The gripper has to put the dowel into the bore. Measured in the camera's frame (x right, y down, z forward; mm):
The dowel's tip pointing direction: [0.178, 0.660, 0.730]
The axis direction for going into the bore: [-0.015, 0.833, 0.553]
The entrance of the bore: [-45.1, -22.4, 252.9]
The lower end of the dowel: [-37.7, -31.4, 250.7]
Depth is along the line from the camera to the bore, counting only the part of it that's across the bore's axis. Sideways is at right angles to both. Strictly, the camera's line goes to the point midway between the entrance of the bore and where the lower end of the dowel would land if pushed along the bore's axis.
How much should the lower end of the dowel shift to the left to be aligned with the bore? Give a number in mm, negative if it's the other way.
+7.7
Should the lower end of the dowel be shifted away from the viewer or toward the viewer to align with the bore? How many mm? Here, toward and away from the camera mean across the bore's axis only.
Toward, 1.9 mm
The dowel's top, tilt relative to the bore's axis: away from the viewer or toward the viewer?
Toward
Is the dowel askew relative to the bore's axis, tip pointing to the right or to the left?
Right
